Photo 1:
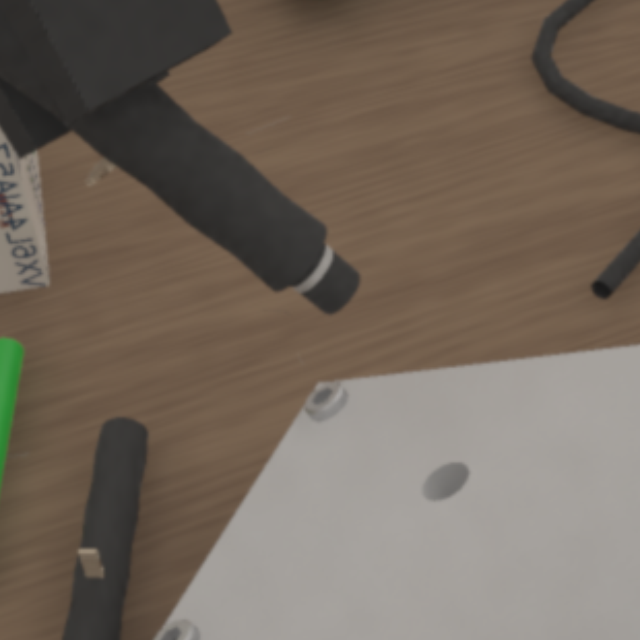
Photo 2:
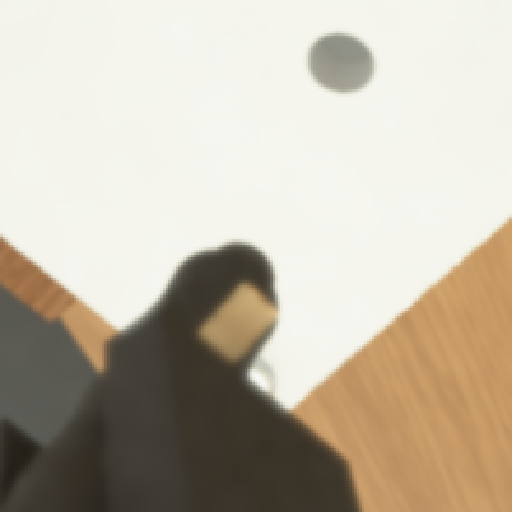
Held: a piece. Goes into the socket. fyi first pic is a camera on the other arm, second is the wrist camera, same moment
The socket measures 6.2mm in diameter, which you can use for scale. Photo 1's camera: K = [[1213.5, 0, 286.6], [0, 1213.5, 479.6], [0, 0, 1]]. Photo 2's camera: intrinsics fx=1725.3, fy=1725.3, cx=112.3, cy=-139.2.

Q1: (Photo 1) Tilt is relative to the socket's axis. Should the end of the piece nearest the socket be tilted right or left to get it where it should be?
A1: left

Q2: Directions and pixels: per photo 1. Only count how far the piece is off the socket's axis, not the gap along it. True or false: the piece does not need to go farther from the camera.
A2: False

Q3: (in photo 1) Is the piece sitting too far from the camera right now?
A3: No

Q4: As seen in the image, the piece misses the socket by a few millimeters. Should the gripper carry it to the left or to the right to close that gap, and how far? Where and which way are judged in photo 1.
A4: To the left, 2.2 mm
